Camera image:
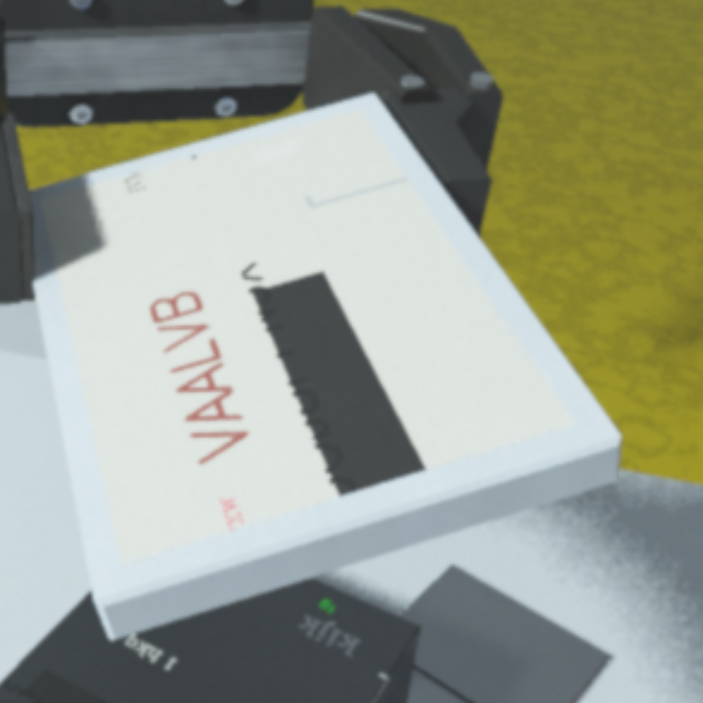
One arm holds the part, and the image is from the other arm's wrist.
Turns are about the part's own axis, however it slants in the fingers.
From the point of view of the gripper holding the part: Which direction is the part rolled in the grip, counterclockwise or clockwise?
Clockwise
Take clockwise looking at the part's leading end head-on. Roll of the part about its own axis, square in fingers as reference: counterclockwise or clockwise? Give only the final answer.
Counterclockwise
